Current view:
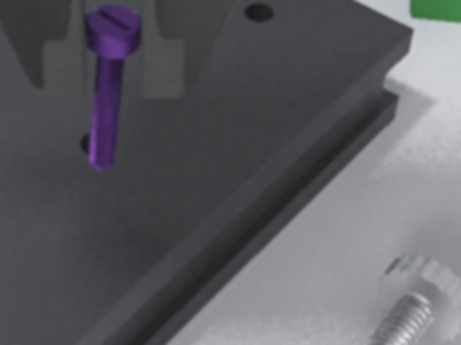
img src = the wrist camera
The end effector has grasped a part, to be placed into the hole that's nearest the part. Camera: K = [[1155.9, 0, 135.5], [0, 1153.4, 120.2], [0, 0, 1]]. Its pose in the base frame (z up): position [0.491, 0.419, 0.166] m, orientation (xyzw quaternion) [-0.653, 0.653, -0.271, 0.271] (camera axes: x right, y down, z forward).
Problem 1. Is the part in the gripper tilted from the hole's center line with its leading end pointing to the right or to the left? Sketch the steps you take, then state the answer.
Leading end at (101, 160)
20 mm back along its center line: (110, 59)
If it were straight, that would be at (98, 59)
The difference has a component of 12.4 px to the right
At about 7.41 px/mm, that's 12.4 / 7.41 = 1.7 mm
Its back end leans asin(1.7 / 20) = 5° that way, so its leading end points to the left
Answer: left
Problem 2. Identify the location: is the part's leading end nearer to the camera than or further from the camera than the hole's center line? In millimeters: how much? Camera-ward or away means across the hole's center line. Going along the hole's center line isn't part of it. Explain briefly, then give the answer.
Leading end at (101, 160), hole at (96, 143)
Gap along the axis ≈ 5.9 mm
Pushed straight in, it lands at (102, 187)
Its miss has a component of 44.2 px nearer to the camera
Scale that way ≈ 4.76 px/mm
Offset = 44.2 / 4.76 = 9.3 mm
Answer: 9.3 mm nearer
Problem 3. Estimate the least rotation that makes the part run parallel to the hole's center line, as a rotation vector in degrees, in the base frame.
[-5, 0, 0]
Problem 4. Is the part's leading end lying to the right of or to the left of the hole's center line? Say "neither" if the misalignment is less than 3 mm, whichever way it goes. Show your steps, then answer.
Leading end at (101, 160), hole at (96, 143)
Gap along the axis ≈ 5.9 mm
Pushed straight in, it lands at (102, 187)
Its miss has a component of 4.0 px to the right
Scale that way ≈ 6.52 px/mm
Offset = 4.0 / 6.52 = 0.6 mm
Answer: neither
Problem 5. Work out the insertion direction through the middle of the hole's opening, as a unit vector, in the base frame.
[0.00, 0.00, -1.00]
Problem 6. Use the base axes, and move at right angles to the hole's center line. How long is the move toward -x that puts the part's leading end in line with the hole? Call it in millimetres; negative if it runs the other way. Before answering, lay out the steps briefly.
Move to the right ≈ -0.6 mm, along [0.05, -1.00, 0.00]
Move further from the camera ≈ 9.3 mm, along [1.00, 0.05, 0.00]
x: -0.6 × 0.05 + 9.3 × 1.0 = 9.3 mm
Answer: -9.3
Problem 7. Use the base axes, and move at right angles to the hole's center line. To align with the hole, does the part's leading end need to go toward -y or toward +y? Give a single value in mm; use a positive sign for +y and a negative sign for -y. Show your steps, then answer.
Move to the right ≈ -0.6 mm, along [0.05, -1.00, 0.00]
Move further from the camera ≈ 9.3 mm, along [1.00, 0.05, 0.00]
y: -0.6 × -1.0 + 9.3 × 0.05 = 1.1 mm
Answer: 1.1
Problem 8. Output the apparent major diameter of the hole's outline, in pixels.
34
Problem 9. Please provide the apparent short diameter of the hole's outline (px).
24
